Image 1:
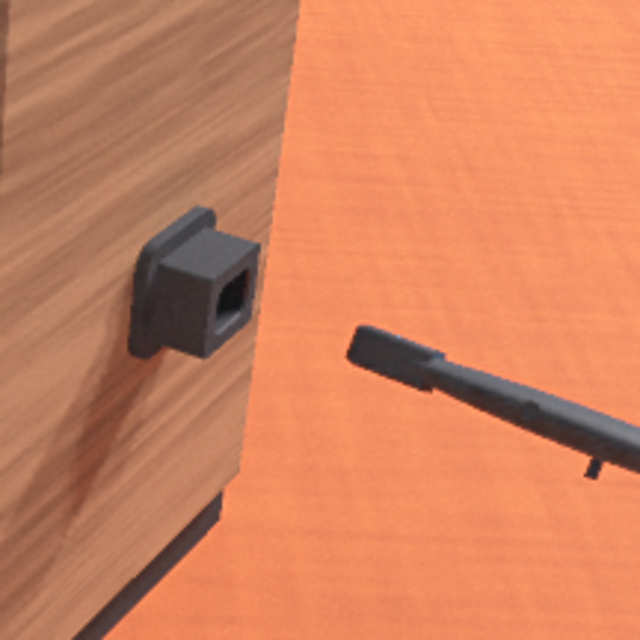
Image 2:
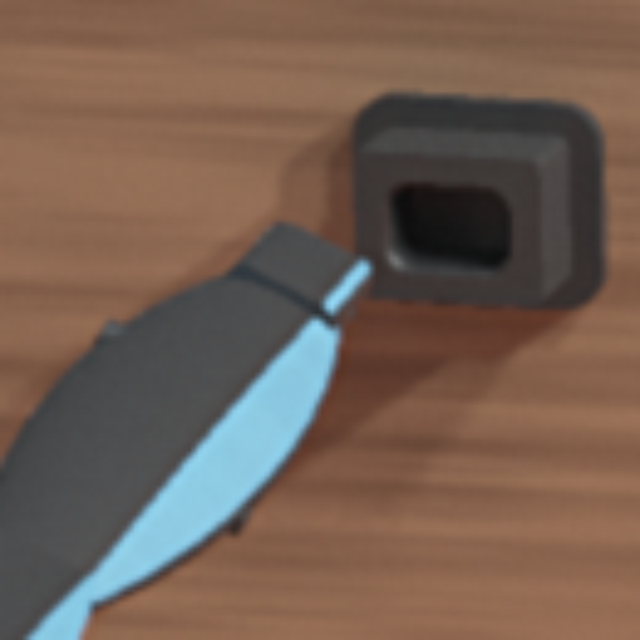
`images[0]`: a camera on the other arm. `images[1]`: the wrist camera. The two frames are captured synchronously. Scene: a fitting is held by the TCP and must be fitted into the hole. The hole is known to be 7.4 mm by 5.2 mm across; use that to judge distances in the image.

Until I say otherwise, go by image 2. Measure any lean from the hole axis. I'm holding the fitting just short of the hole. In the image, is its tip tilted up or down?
Up
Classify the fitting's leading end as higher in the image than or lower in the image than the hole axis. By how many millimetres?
1.7 mm higher
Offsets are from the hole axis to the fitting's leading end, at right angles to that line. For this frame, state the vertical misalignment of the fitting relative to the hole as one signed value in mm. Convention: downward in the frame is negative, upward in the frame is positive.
+1.7 mm
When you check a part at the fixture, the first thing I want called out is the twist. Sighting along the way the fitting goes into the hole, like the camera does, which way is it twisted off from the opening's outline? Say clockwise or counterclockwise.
clockwise
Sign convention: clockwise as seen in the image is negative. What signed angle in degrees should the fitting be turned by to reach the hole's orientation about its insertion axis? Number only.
28.3
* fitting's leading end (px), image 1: (357, 342)
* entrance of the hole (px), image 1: (232, 301)
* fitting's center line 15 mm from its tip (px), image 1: (495, 396)
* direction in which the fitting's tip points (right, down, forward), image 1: [-0.87, -0.37, 0.33]
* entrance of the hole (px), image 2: (447, 229)
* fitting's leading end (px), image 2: (316, 267)
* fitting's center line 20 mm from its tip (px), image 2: (203, 391)
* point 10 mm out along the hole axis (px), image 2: (398, 271)
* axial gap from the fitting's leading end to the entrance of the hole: 15.5 mm
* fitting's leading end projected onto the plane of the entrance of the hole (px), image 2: (397, 203)
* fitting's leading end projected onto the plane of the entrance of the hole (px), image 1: (221, 299)
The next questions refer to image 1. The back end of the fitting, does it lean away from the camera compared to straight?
Yes
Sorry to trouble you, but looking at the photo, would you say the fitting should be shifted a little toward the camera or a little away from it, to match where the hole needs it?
away
